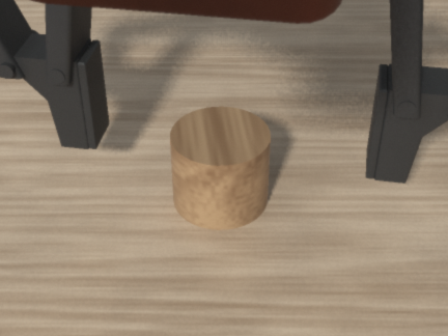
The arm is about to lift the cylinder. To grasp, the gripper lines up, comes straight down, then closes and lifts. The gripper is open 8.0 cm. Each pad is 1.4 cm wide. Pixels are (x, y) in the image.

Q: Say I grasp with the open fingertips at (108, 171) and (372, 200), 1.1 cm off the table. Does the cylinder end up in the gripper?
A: Yes.
